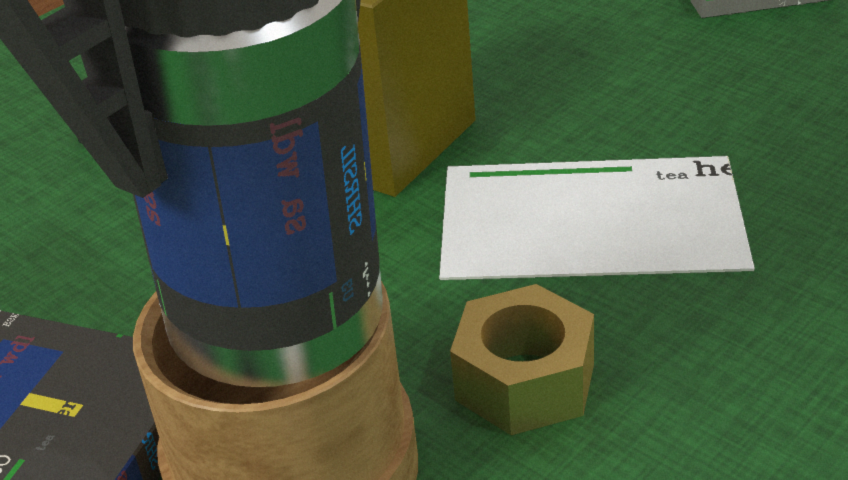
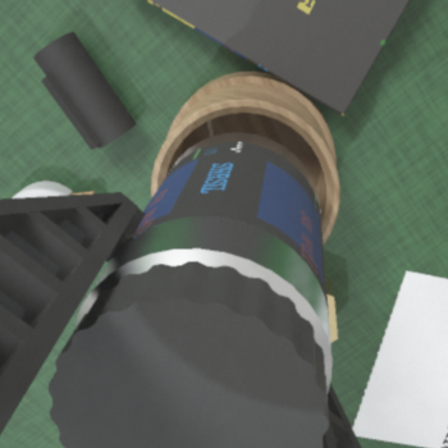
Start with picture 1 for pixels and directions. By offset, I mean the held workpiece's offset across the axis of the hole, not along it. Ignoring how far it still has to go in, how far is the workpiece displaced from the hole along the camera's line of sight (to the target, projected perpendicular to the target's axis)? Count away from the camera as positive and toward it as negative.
-2 mm
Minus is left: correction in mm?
-3 mm
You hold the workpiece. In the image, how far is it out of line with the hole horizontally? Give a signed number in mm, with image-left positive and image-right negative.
-3 mm
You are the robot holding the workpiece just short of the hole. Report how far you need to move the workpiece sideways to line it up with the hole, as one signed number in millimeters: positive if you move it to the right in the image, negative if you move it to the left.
-3 mm
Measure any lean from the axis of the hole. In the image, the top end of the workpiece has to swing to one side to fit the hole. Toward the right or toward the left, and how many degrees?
Toward the left, 2°
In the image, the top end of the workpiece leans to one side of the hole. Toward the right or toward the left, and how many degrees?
Toward the right, 2°
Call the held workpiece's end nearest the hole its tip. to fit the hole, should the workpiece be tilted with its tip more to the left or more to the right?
right
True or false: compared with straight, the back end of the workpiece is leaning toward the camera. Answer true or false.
true
